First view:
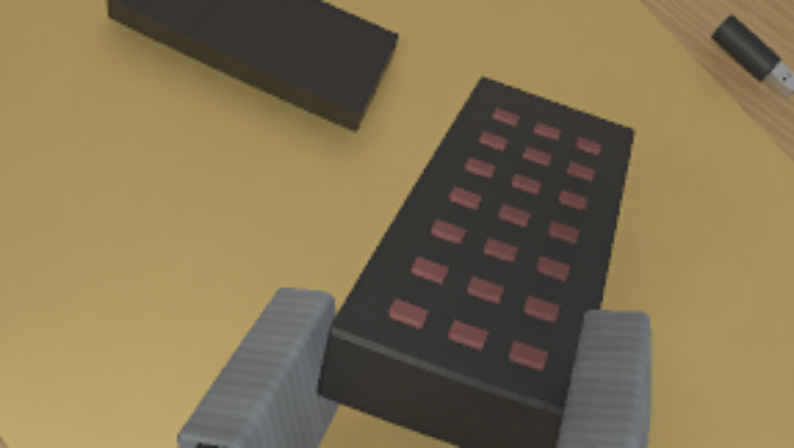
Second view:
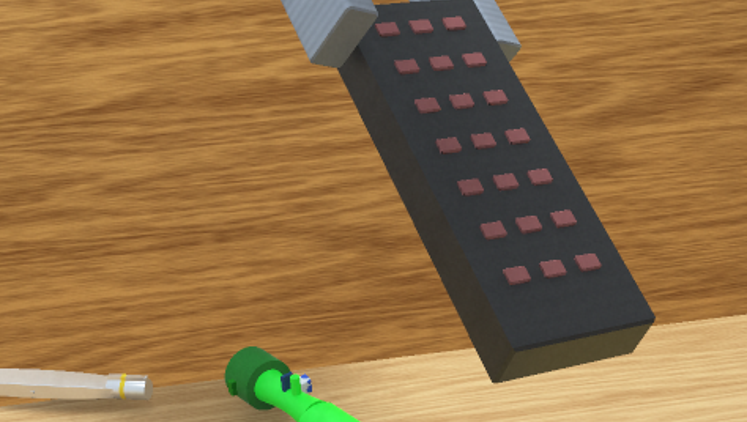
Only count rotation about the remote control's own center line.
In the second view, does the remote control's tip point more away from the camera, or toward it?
Toward

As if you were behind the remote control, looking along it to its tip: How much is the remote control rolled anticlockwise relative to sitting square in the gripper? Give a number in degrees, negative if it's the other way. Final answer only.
-19.1
